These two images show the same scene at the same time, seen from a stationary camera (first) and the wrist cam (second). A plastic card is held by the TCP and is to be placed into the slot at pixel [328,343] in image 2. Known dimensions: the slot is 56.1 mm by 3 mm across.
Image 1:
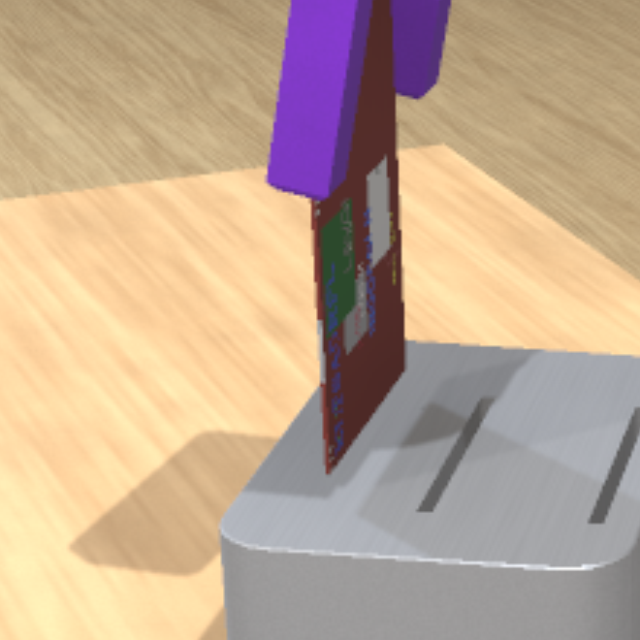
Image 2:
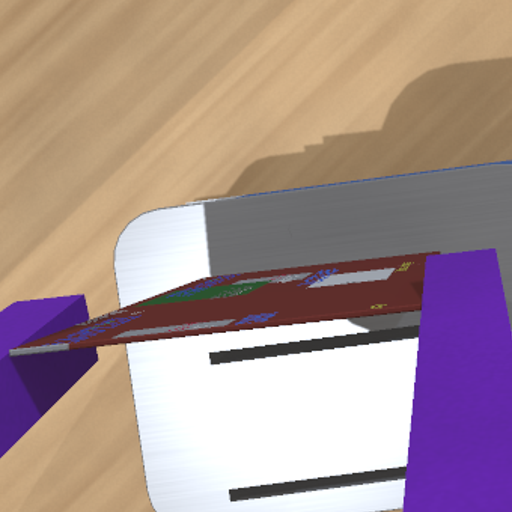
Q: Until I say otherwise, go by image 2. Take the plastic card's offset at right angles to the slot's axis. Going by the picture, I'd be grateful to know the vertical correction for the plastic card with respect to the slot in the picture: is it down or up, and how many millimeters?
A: Down, 18.6 mm
